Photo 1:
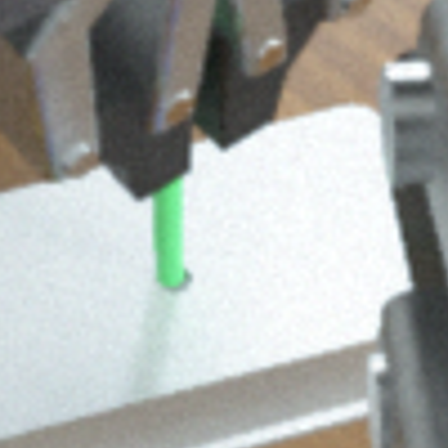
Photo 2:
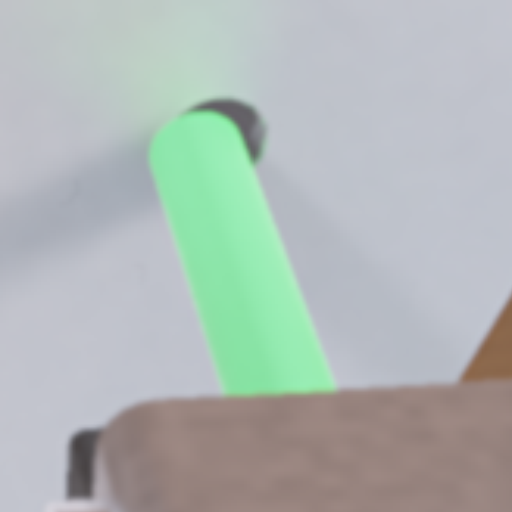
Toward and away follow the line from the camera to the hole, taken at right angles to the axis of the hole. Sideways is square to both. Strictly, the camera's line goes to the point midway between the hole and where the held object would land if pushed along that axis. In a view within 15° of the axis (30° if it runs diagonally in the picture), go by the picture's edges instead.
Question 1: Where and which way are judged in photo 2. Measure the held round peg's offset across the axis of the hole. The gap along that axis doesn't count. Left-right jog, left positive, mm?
-1 mm
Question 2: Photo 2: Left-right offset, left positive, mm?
1 mm
